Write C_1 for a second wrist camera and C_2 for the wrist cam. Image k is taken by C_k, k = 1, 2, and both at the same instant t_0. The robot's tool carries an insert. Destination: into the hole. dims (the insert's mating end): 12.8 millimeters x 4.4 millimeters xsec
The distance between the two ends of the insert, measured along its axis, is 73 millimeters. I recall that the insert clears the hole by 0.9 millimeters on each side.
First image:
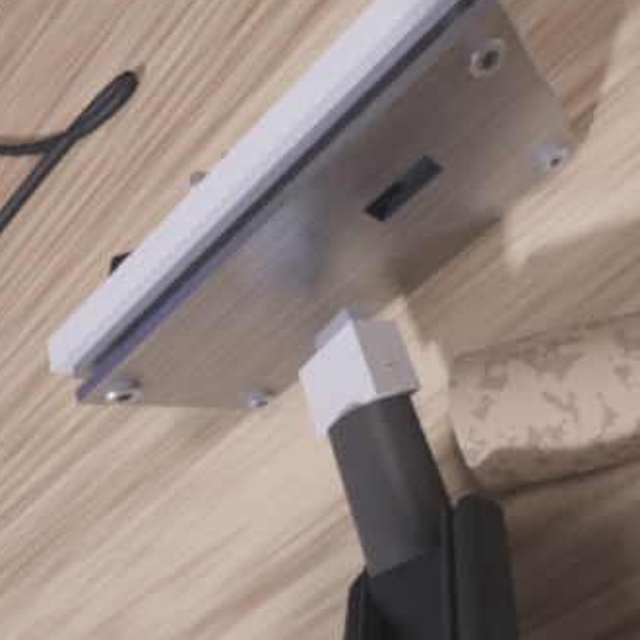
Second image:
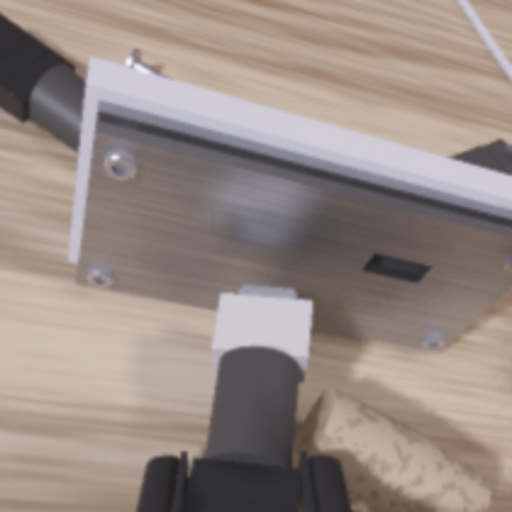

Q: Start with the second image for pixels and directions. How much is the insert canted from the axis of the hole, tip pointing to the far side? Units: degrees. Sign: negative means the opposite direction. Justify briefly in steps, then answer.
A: If it were straight, the insert would be seen about 53° from end-on
It's seen about 52° from end-on
Its back end leans 53 - 52 = 1° to the near side, so its tip points to the far side
Answer: 1
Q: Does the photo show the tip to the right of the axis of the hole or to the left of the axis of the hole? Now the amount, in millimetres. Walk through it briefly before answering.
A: Tip at (268, 292), hole at (396, 268)
Gap along the axis ≈ 6.7 mm
Pushed straight in, it lands at (268, 268)
Its miss has a component of 128.5 px left
Scale that way ≈ 4.37 px/mm
Offset = 128.5 / 4.37 = 29.4 mm
Answer: left, 29.4 mm
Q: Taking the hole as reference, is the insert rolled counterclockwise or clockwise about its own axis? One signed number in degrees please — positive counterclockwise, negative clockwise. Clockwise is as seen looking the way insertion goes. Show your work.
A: Across its tip, its midline runs from (244, 290) to (292, 294)
Matched to the hole, that would run from (245, 285) to (291, 299)
So it's rolled about 18° counterclockwise
Answer: 18
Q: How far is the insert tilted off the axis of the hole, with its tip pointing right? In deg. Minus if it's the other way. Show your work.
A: Tip at (268, 292)
50 mm back along its center line: (243, 497)
If it were straight, that would be at (271, 501)
The difference has a component of 26.4 px left
At about 5.07 px/mm, that's 26.4 / 5.07 = 5.2 mm
Its back end leans asin(5.2 / 50) = 6° that way, so its tip points right
Answer: 6
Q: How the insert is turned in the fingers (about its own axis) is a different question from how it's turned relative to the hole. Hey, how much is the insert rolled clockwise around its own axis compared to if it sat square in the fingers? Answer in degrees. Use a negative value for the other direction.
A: 0
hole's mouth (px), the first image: (403, 190)
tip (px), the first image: (337, 322)
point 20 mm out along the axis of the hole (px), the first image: (457, 274)
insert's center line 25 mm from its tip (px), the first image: (378, 442)
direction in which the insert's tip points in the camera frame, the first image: [-0.37, -0.81, 0.45]
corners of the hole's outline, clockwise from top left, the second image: (374, 253), (431, 266), (417, 283), (362, 270)
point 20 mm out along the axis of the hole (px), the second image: (405, 342)
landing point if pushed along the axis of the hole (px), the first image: (326, 296)
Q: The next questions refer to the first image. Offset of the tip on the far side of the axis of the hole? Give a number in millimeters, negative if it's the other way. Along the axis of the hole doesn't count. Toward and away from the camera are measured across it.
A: 19.5
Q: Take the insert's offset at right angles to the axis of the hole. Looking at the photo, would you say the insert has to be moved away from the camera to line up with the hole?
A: No
